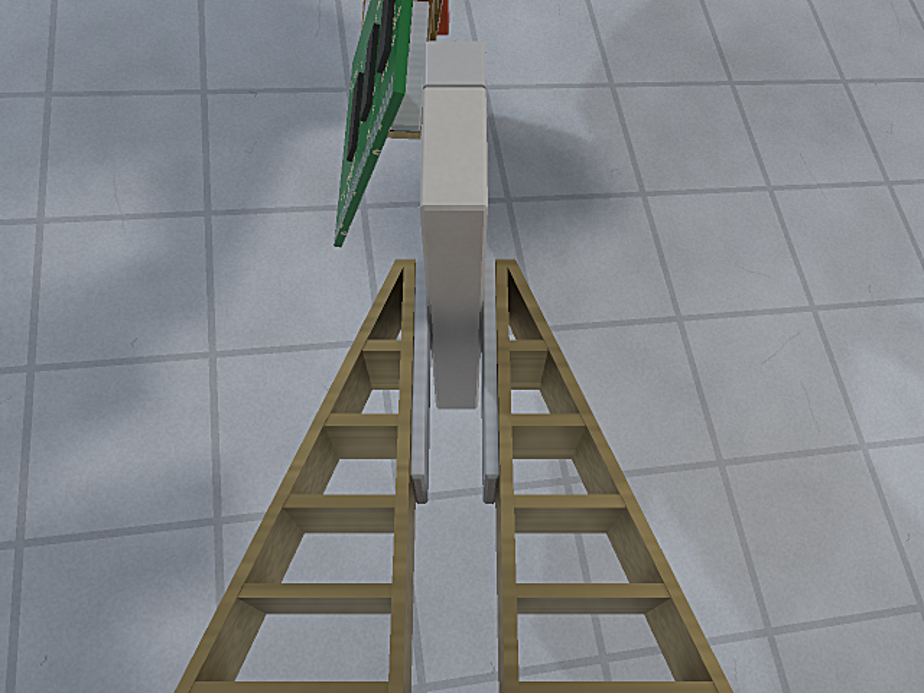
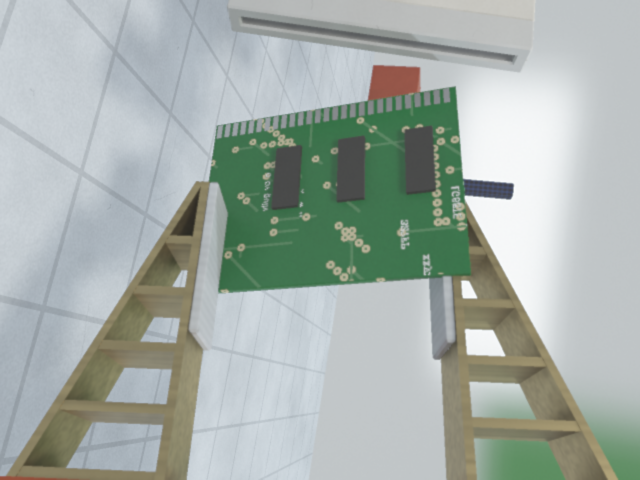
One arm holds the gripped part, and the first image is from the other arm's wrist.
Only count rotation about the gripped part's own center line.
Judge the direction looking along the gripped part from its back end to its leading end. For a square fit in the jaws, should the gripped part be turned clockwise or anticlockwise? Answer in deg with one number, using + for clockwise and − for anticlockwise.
17
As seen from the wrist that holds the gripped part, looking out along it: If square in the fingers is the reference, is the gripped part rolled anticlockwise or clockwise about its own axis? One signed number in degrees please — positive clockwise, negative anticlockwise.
-17
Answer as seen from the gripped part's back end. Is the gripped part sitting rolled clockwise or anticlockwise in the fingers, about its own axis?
Anticlockwise
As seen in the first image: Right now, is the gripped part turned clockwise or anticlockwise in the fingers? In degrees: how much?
17° clockwise
